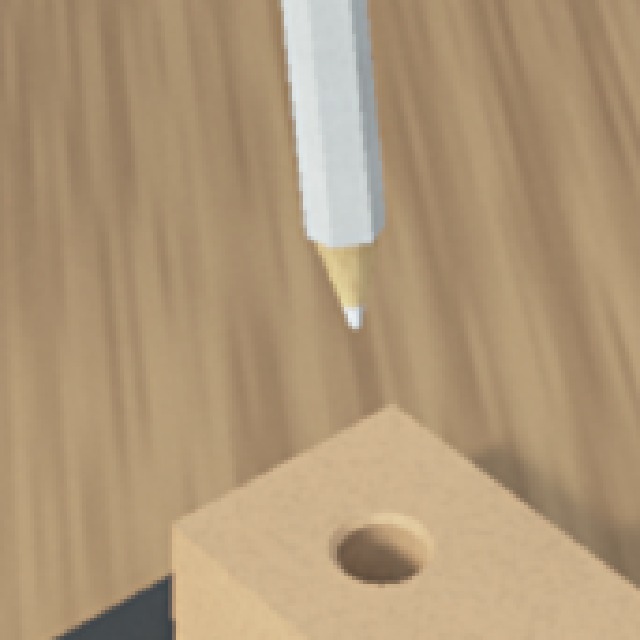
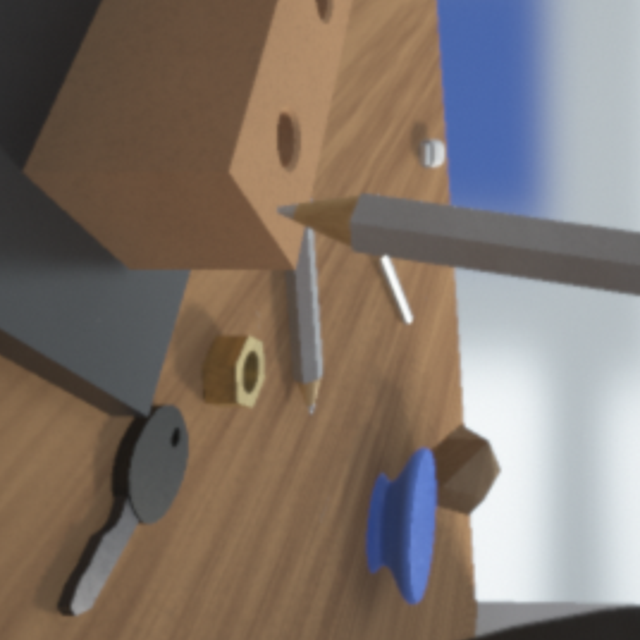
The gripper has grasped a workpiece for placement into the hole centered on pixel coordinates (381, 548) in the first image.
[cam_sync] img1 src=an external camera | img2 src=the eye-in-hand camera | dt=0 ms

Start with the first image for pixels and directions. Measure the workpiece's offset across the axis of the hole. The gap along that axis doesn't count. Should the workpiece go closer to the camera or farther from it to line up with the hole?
Closer
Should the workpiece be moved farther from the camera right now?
No
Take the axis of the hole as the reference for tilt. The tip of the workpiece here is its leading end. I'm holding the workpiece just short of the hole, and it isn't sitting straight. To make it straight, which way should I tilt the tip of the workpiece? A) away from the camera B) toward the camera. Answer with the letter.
A
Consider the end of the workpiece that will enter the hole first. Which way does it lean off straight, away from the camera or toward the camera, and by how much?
Toward the camera, 9.0°
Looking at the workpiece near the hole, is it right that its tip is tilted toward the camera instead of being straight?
Yes
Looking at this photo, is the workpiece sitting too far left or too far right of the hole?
It's sitting too far left.
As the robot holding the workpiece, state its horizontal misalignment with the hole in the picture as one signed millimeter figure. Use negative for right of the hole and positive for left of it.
+3 mm
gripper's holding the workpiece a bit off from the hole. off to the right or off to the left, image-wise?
to the left
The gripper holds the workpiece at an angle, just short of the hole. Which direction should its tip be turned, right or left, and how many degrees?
Left, 5.1 degrees
